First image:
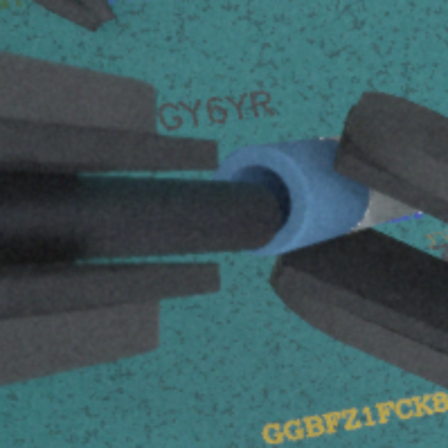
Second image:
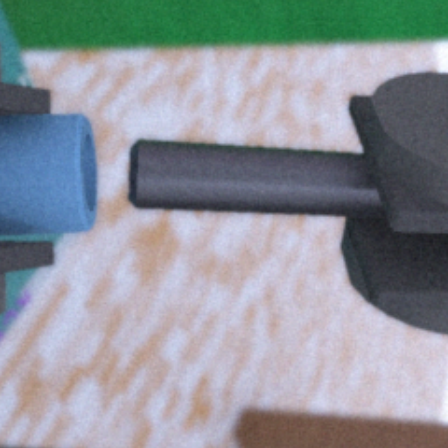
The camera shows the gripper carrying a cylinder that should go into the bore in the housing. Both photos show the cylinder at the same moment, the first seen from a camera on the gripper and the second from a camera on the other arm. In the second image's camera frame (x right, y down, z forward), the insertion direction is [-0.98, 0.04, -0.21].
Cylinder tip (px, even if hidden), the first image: x=254, y=216
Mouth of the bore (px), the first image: x=257, y=201
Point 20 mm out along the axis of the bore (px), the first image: x=122, y=228
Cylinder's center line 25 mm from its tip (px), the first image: x=51, y=217
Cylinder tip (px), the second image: x=128, y=173
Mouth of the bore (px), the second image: x=89, y=172
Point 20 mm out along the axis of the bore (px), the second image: x=294, y=166
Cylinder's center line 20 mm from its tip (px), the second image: x=331, y=183
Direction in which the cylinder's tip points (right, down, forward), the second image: [-0.95, -0.04, -0.31]
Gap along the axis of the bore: 3.8 mm
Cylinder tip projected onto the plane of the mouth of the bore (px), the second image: x=86, y=174
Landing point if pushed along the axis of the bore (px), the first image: x=276, y=211

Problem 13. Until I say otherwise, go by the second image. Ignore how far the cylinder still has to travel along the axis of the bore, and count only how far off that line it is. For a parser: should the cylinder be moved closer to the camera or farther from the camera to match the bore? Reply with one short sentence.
It should be moved farther from the camera.

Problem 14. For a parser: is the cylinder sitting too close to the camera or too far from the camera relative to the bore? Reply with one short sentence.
It is too close to the camera.

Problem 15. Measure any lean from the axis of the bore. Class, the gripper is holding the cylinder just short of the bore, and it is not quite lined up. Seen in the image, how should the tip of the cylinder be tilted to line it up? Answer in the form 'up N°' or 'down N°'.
down 5°

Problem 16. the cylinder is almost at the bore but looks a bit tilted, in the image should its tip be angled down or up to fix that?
its tip should be angled down.

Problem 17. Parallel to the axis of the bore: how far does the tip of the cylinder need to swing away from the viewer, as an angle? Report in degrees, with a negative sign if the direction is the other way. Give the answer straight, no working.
6

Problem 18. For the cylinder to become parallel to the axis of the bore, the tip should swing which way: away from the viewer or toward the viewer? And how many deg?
Away, 6 degrees

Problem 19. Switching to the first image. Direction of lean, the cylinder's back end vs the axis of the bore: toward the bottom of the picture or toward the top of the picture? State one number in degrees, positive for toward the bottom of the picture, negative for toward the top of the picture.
-7

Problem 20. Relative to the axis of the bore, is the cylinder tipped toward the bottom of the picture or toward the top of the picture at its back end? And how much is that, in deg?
Up, 7 degrees

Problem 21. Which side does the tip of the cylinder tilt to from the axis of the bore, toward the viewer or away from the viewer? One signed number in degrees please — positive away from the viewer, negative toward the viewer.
-1
